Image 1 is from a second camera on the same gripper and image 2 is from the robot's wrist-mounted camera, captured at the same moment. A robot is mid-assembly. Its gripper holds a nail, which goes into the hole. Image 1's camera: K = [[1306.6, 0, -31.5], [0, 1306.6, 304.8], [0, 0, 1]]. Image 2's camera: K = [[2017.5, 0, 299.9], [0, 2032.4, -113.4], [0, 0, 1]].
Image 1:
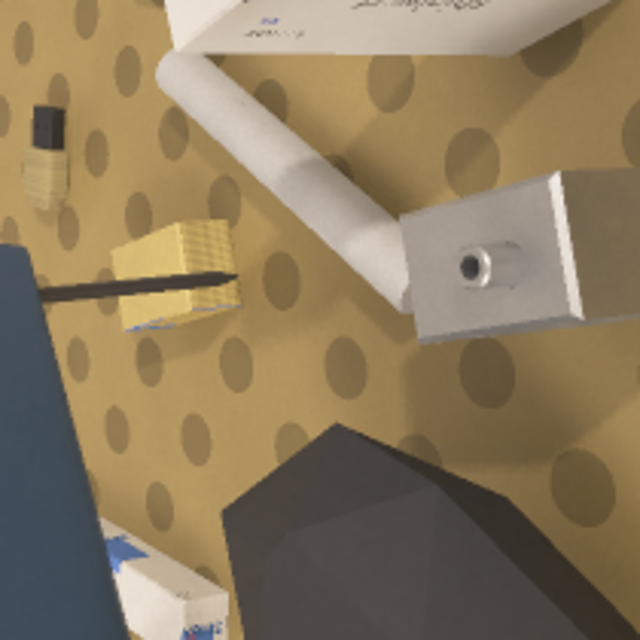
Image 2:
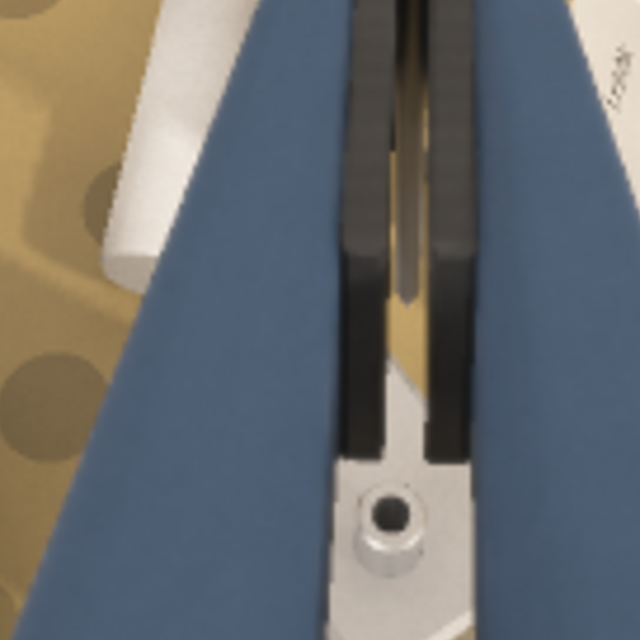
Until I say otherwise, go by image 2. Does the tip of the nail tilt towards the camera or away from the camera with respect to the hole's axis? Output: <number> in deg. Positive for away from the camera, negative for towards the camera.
-1
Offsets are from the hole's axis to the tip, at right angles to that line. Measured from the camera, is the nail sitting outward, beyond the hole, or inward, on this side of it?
Outward
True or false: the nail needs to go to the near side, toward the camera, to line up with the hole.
True
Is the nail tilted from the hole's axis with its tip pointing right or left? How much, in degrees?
2° right
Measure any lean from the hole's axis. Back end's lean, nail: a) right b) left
b
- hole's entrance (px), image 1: [470, 267]
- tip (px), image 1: [238, 276]
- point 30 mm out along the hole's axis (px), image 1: [300, 281]
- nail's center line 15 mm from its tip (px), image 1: [139, 286]
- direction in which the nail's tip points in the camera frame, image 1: [0.92, -0.09, 0.38]
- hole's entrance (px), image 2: [391, 514]
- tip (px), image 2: [407, 305]
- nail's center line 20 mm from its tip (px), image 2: [410, 173]
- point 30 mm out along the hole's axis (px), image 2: [405, 382]
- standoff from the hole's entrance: 37.8 mm
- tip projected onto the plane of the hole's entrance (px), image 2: [389, 483]
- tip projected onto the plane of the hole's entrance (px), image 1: [455, 260]
